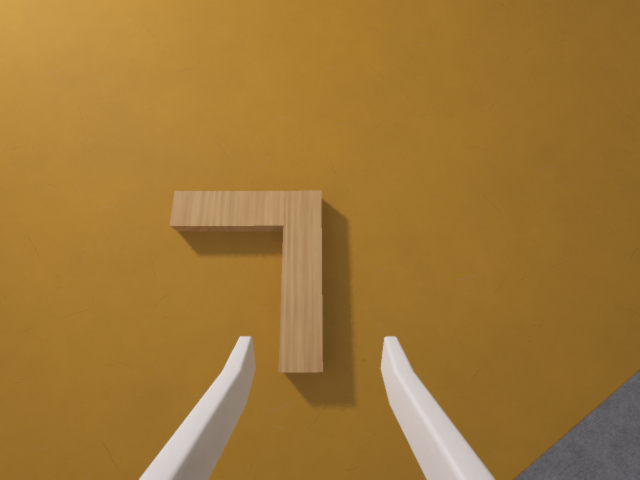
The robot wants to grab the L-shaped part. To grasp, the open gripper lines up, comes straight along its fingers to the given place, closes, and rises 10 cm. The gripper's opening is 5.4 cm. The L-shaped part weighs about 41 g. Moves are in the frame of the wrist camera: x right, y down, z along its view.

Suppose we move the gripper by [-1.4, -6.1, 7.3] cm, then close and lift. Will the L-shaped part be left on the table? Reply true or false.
true

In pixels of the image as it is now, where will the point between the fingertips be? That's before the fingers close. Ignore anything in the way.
[298, 220]
